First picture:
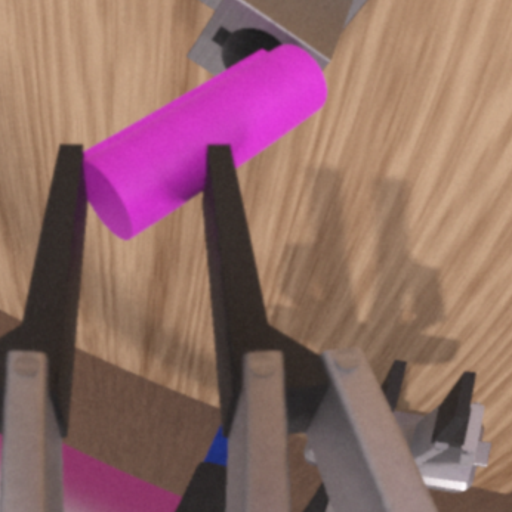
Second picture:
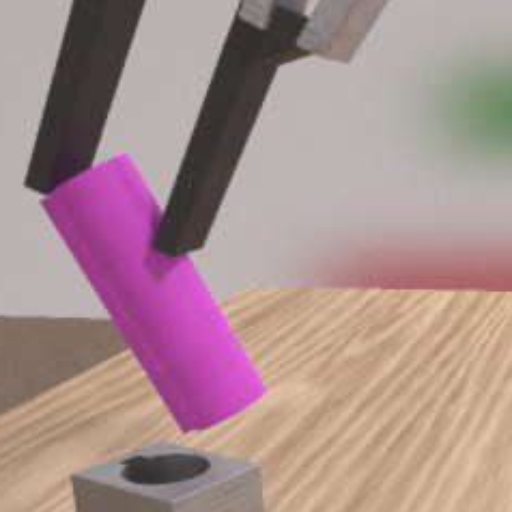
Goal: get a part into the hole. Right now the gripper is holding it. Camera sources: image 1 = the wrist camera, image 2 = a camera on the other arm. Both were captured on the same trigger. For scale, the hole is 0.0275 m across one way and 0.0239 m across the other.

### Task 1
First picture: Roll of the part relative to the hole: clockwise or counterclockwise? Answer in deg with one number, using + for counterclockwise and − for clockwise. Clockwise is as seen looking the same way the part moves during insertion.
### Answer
25
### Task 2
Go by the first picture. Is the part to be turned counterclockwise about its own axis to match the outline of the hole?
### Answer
no
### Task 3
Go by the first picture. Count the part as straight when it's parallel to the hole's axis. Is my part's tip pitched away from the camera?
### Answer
No.
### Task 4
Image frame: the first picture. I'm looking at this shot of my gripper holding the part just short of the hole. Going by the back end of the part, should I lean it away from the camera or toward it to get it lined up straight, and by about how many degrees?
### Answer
Toward the camera, 10°
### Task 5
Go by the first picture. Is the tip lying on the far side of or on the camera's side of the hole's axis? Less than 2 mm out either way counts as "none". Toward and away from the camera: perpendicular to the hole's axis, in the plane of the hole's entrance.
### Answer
camera's side
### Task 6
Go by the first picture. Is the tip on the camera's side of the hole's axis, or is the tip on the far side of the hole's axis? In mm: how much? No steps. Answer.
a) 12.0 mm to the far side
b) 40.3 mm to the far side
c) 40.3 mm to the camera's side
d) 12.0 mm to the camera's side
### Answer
d
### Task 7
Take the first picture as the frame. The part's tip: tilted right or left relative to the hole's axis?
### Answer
right
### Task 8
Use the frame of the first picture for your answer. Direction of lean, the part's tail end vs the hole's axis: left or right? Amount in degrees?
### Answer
24° left
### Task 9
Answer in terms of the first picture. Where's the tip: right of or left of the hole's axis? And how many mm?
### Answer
14.7 mm right
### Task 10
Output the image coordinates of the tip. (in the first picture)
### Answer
(297, 79)
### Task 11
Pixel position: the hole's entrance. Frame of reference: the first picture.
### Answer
(255, 59)
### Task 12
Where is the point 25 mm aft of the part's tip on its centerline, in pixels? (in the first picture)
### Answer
(238, 117)
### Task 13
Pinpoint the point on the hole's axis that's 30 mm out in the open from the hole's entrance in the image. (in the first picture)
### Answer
(224, 113)
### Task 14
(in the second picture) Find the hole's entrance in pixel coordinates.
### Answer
(166, 468)
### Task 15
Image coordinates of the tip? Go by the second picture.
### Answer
(231, 409)
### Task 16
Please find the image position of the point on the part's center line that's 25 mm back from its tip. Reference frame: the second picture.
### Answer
(183, 329)
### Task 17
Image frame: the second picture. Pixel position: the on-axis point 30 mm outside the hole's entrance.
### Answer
(153, 362)
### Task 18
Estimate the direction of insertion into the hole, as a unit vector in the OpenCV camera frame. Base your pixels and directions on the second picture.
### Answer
[0.02, 0.95, 0.33]
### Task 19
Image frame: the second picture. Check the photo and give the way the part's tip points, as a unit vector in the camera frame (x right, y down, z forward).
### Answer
[0.46, 0.85, 0.28]
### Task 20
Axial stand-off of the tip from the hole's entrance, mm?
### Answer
15.0 mm
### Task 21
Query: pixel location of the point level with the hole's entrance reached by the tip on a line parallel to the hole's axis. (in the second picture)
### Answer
(236, 461)
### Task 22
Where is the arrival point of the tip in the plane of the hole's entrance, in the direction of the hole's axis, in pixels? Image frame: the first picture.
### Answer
(309, 53)
